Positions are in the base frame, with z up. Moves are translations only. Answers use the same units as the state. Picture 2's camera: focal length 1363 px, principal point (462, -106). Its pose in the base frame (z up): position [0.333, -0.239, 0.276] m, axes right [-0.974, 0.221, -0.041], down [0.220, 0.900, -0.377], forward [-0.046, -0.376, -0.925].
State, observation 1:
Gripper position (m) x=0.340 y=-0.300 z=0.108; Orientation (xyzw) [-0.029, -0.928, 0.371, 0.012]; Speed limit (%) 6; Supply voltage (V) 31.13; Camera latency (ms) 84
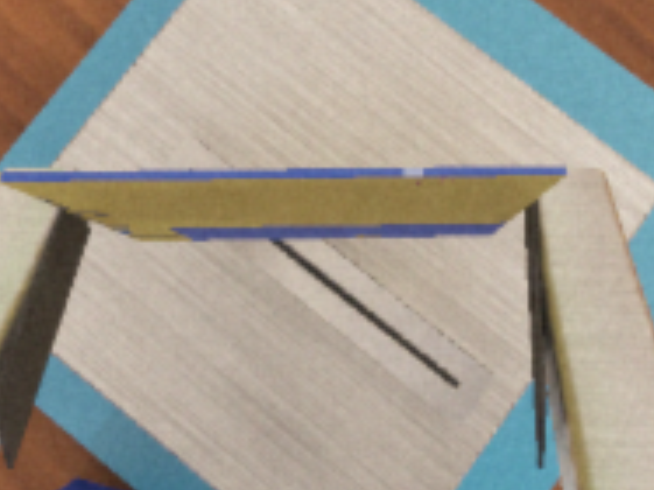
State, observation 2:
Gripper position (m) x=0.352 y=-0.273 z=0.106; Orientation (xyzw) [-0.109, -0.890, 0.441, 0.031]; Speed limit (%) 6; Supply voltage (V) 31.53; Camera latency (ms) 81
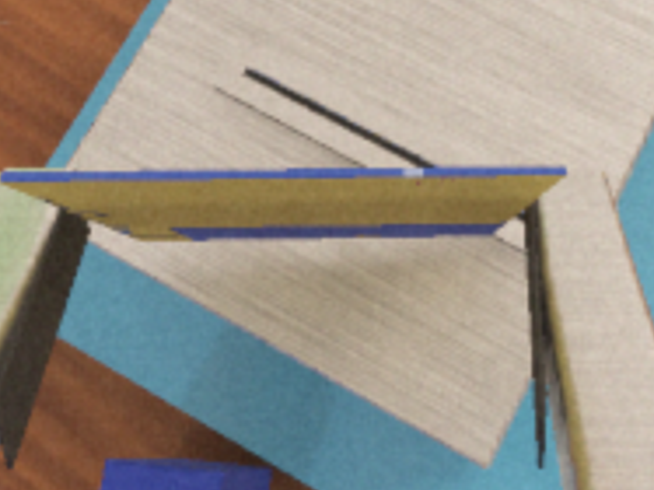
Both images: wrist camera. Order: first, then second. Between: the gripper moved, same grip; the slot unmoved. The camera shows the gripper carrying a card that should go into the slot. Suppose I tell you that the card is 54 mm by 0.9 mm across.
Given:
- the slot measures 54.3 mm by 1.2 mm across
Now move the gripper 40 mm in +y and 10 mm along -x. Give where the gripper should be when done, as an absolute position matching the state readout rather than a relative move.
x=0.342 y=-0.233 z=0.106
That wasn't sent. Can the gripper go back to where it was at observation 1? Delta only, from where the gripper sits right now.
x=-0.012 y=-0.027 z=0.002
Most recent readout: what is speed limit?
6%
